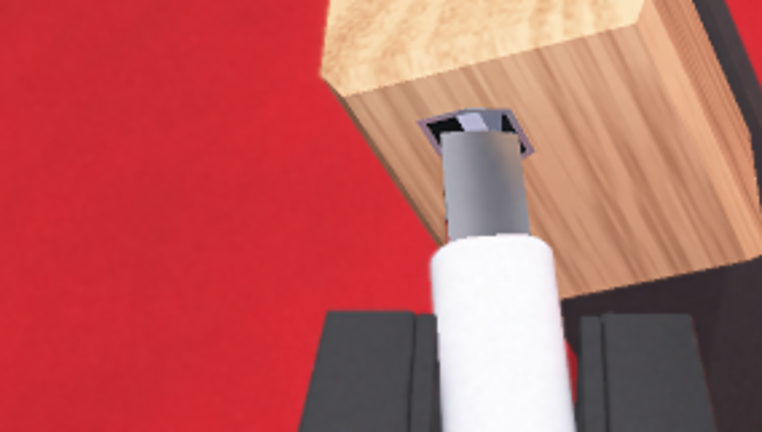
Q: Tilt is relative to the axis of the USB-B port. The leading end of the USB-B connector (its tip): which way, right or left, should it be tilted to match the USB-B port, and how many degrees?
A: Right, 6°

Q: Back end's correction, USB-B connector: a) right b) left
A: b

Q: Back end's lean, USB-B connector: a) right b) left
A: a

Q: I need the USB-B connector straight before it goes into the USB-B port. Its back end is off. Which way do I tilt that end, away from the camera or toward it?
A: Toward the camera.

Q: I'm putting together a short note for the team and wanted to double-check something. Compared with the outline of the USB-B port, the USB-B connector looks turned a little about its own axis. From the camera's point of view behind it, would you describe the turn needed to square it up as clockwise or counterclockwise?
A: Counterclockwise

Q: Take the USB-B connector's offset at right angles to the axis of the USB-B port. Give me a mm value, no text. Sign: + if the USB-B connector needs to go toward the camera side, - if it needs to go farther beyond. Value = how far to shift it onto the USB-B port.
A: -2.3
